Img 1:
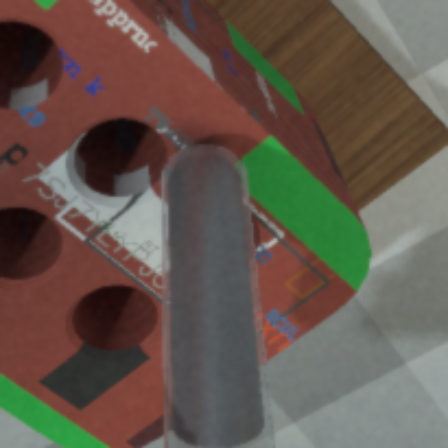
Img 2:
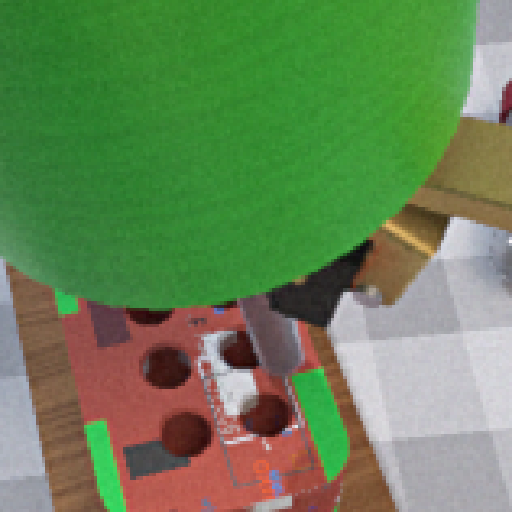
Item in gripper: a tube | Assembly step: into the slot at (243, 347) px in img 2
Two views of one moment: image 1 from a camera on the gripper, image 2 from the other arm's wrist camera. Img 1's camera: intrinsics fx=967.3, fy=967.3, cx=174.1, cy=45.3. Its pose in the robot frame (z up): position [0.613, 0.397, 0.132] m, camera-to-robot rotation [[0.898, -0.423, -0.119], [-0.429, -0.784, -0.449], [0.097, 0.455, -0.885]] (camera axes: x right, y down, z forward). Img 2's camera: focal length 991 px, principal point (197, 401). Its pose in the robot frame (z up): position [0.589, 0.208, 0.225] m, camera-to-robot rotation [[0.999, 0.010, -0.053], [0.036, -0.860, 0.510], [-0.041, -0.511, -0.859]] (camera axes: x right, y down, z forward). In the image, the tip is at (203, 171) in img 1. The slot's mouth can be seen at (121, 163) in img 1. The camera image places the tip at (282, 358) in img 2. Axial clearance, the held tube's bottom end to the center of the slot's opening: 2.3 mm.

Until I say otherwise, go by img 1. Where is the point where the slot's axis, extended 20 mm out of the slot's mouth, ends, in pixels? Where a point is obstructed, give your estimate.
(130, 272)

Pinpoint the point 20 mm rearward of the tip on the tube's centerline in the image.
(211, 312)

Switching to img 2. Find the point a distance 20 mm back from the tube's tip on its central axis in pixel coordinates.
(270, 320)

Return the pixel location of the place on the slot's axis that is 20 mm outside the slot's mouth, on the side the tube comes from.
(243, 295)

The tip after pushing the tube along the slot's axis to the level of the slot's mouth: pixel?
(281, 364)

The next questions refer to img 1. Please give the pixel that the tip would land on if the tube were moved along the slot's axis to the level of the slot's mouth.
(201, 160)

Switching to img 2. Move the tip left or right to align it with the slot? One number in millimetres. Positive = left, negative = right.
8.8

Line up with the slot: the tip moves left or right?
Left

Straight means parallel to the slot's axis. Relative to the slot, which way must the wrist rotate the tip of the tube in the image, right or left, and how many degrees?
Left, 9 degrees

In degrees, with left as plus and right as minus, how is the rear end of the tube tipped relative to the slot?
+9°

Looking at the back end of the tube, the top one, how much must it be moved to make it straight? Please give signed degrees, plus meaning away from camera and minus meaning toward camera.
+9°

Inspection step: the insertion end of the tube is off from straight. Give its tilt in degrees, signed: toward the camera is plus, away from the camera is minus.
-9°

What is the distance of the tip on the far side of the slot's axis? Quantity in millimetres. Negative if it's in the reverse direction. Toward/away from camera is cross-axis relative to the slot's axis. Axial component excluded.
-4.3

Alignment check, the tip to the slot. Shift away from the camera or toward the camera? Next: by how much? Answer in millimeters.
4.3 mm away

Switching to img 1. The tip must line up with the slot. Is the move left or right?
Left

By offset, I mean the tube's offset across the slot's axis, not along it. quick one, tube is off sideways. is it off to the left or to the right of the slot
to the right

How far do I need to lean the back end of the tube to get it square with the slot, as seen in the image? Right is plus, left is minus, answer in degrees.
6°

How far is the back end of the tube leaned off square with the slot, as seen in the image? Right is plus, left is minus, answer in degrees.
-6°
